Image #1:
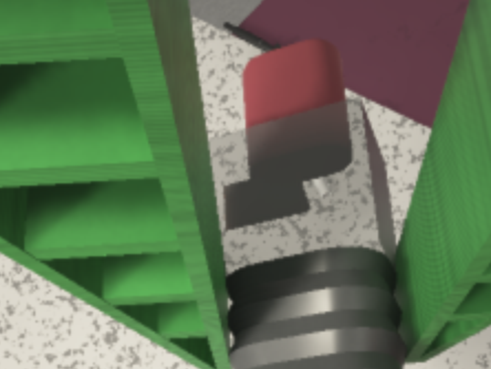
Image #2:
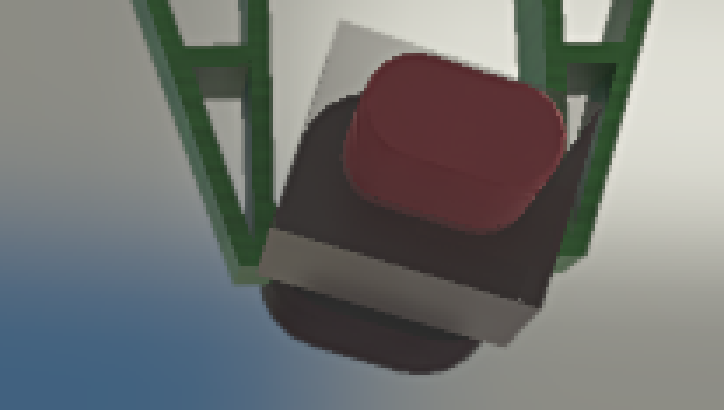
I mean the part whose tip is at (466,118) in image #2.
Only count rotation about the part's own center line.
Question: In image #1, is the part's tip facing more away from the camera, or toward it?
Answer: away

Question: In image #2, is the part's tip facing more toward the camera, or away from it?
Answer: toward

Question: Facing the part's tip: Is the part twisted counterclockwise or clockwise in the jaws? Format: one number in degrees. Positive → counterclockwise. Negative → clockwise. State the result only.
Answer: -19

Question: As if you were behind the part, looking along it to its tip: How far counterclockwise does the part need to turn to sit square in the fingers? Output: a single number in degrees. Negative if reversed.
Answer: -19
